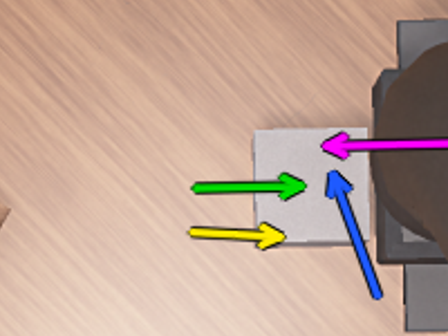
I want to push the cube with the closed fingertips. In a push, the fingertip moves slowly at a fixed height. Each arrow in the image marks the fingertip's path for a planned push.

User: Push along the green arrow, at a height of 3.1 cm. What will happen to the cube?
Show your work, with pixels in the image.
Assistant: The push goes from (196, 188) to (301, 186).
In the image, it goes mostly right.
The center of mass is at (309, 189). Projected to the push's height, it's at (311, 185).
The push's line passes through the center of mass.
Pushing right, through the center of mass, slides it with almost no turn.
Answer: It slides along with almost no turn.
